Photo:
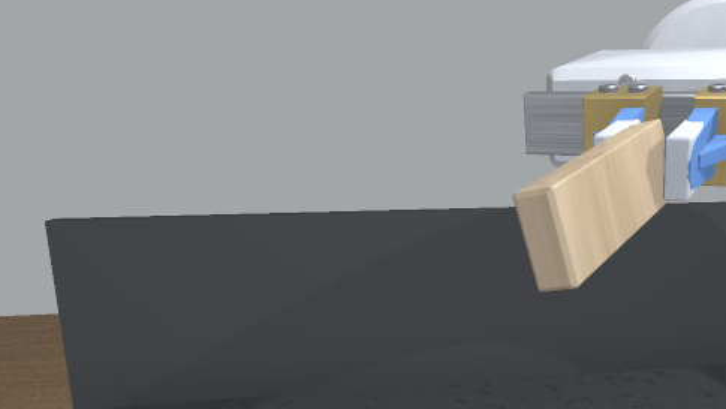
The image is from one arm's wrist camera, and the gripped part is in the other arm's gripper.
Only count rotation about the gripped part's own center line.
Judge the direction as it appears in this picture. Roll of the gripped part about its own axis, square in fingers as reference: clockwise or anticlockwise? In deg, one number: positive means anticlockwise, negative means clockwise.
14

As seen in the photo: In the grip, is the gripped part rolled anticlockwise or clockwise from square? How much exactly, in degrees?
Anticlockwise, 14°

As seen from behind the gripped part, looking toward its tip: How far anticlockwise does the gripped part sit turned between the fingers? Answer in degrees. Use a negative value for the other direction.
-14
